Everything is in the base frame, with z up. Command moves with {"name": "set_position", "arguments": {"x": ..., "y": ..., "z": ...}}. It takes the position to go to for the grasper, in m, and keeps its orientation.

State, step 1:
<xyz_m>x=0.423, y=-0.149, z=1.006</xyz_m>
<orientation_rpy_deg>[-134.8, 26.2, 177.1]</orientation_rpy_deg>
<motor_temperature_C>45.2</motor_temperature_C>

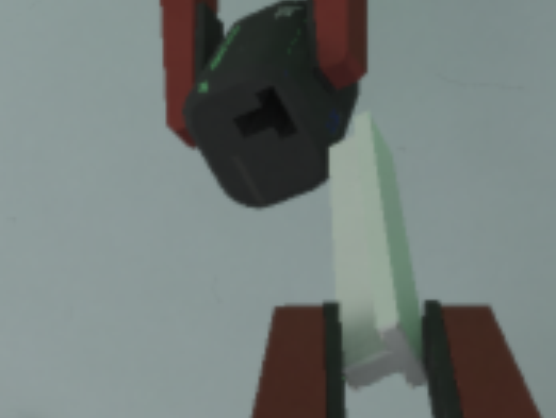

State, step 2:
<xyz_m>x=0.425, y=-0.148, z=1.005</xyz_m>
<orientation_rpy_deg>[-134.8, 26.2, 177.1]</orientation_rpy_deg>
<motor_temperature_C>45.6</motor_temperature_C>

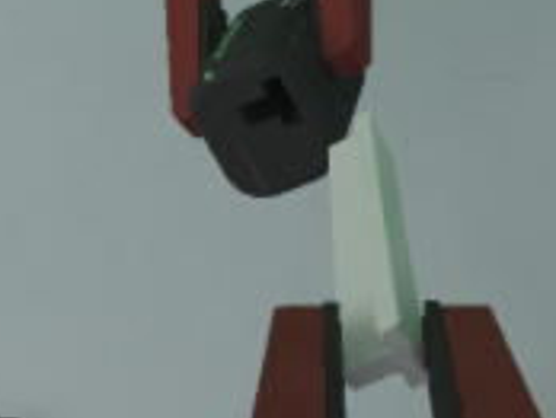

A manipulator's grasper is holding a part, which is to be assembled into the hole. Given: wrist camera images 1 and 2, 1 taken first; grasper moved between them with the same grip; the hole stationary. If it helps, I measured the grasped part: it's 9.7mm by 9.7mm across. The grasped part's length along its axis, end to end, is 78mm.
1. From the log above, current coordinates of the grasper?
x=0.425, y=-0.148, z=1.005
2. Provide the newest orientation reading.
[-134.8, 26.2, 177.1]
